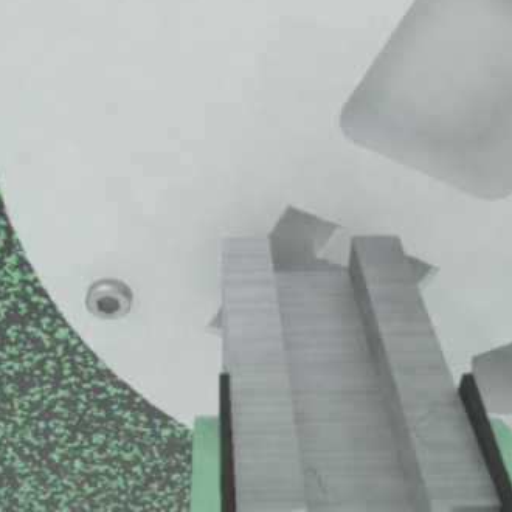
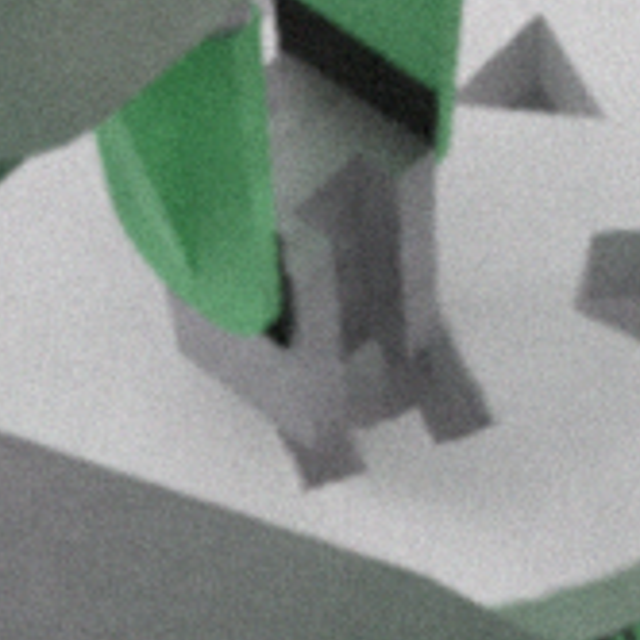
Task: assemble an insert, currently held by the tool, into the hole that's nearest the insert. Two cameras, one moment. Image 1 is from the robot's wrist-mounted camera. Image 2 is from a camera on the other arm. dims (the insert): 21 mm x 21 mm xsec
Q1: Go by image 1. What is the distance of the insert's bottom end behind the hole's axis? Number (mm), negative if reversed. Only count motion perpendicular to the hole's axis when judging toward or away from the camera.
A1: -6
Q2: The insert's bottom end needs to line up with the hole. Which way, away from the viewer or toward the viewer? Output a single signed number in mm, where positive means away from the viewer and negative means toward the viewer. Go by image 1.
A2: 6
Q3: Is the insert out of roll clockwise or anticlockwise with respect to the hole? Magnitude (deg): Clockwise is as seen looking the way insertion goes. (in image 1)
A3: Anticlockwise, 27.3°
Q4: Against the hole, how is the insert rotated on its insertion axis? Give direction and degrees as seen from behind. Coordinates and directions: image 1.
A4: Anticlockwise 27.3°
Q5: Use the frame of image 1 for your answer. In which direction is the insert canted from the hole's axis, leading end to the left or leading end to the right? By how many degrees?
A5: Right, 1.1°
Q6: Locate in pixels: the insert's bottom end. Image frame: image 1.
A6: (304, 301)
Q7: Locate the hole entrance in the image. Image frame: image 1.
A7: (320, 299)
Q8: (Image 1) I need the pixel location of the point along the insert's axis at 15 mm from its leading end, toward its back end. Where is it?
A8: (323, 400)
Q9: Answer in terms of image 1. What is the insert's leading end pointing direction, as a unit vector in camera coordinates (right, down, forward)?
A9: [-0.02, -0.52, 0.86]
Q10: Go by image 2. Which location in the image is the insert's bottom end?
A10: (308, 343)
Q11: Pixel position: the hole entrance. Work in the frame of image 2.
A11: (365, 379)
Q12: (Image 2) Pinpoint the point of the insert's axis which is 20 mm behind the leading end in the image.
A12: (296, 238)
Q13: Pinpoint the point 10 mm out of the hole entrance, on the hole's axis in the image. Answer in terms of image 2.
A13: (361, 329)
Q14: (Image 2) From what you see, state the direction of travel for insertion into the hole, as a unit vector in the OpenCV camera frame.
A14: [-0.01, 0.49, 0.87]
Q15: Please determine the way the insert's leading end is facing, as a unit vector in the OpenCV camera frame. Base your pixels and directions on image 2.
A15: [-0.02, 0.46, 0.89]
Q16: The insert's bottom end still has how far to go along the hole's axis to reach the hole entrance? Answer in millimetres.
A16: 6 mm
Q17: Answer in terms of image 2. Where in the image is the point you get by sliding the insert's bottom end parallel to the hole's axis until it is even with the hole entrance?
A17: (311, 372)
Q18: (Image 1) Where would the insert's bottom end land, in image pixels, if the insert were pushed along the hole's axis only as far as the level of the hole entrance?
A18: (298, 269)
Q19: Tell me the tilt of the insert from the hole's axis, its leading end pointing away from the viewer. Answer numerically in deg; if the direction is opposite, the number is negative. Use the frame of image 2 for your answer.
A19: 1.6
